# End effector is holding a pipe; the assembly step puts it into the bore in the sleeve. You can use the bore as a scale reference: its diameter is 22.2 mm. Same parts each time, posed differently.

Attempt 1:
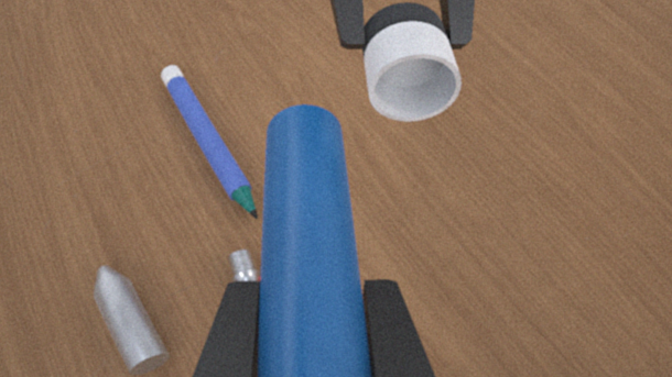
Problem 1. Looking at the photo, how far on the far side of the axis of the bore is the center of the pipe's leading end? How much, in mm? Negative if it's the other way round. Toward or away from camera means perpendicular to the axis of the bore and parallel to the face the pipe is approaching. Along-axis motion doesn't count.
8
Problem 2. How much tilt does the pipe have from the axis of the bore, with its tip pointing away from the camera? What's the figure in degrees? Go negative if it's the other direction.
9
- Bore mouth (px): (415, 89)

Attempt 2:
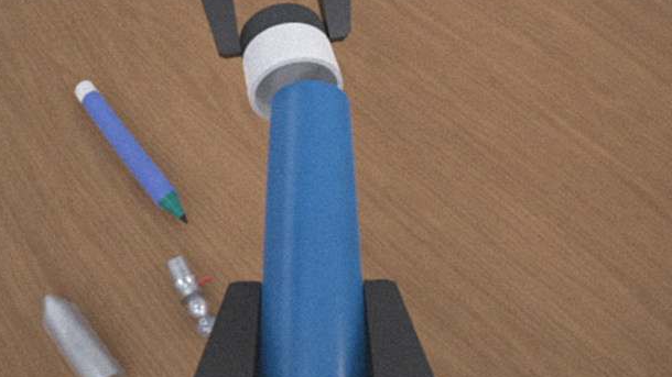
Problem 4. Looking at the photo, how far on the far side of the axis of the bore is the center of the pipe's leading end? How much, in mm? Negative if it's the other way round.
2
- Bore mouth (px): (296, 92)
